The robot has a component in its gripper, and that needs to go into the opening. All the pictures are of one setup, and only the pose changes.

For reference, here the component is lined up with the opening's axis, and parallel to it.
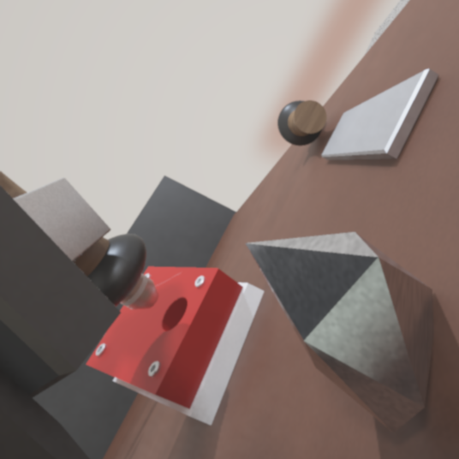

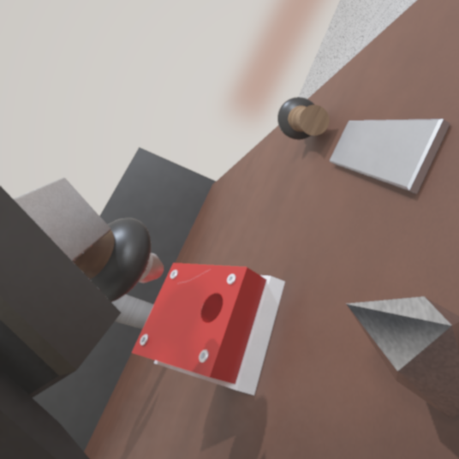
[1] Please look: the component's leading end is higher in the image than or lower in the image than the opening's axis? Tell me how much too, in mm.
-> higher, 3.5 mm
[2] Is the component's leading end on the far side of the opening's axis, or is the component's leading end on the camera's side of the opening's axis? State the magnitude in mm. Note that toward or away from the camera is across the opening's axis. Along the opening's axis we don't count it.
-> far side, 3.6 mm
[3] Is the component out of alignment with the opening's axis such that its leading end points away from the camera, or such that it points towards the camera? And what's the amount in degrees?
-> away, 8 degrees
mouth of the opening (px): (211, 307)

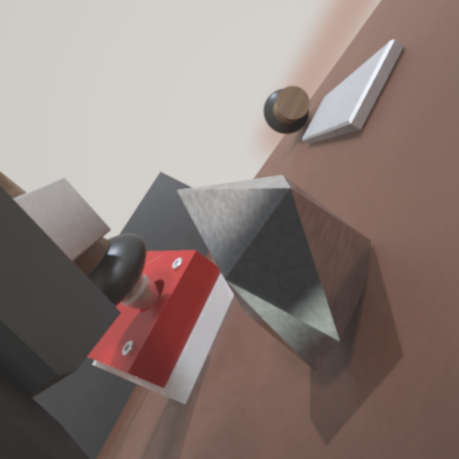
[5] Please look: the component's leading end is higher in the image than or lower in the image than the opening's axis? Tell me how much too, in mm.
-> lower, 1.0 mm
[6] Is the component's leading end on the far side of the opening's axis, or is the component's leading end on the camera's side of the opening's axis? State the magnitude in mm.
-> camera's side, 4.9 mm
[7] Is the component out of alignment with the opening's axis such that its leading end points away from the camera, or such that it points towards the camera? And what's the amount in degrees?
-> 0 degrees
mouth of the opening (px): (151, 295)

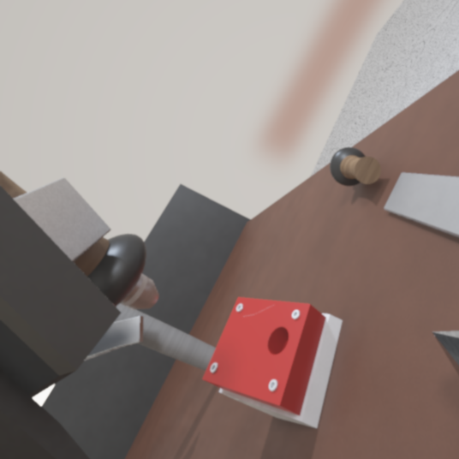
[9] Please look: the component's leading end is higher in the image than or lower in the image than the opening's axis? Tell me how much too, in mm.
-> lower, 11.0 mm
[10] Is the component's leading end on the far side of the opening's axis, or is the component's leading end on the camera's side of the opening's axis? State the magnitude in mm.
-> camera's side, 1.4 mm
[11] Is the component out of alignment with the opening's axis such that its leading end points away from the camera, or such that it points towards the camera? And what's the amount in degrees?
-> 0 degrees
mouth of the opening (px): (277, 340)

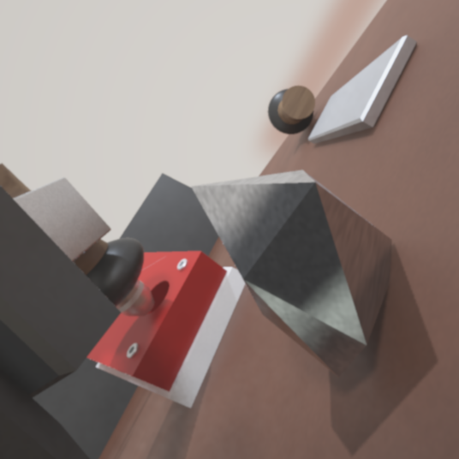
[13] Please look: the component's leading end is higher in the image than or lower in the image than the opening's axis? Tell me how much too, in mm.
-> lower, 4.0 mm
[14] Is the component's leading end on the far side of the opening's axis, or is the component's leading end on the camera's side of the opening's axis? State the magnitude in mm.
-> camera's side, 3.2 mm
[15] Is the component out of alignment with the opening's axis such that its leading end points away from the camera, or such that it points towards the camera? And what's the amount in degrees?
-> towards, 2 degrees
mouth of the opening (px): (155, 296)

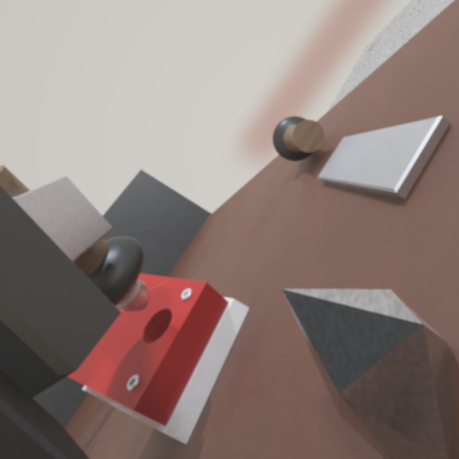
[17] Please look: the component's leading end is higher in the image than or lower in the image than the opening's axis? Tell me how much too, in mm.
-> higher, 2.7 mm
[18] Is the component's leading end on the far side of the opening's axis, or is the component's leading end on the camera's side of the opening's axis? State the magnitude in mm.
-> far side, 2.5 mm
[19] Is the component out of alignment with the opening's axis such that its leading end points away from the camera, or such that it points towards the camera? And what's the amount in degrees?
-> away, 1 degree
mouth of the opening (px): (157, 325)
